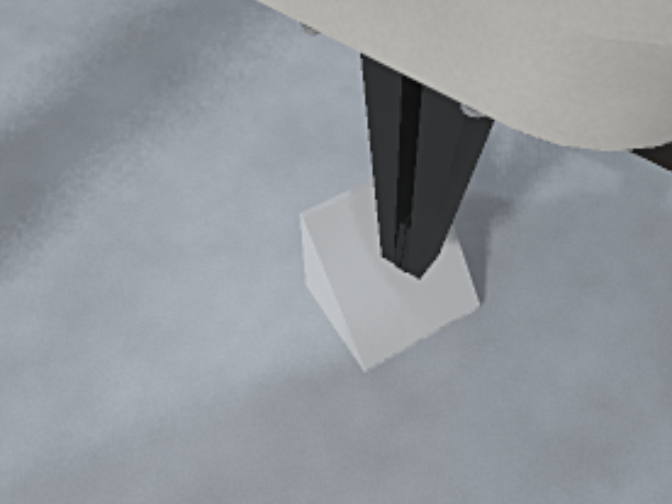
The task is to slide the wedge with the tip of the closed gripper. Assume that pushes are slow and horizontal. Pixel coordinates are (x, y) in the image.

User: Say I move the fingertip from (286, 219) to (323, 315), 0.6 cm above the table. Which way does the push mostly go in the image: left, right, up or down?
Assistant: down

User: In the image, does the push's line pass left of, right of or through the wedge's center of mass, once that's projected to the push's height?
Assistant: Left of it

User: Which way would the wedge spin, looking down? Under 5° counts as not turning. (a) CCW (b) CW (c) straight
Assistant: a
